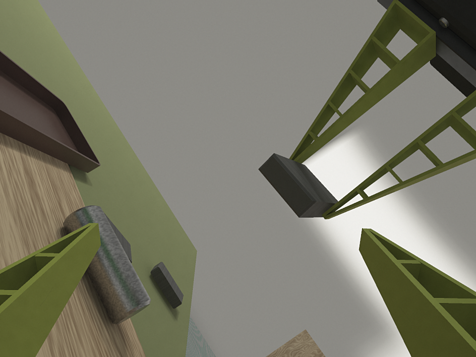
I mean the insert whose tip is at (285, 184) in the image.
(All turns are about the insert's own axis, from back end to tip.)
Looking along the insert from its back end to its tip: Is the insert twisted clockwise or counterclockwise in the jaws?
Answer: Clockwise
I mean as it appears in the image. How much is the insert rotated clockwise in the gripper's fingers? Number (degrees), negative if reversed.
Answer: -4
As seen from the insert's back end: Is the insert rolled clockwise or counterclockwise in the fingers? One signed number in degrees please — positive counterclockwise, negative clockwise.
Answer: -4
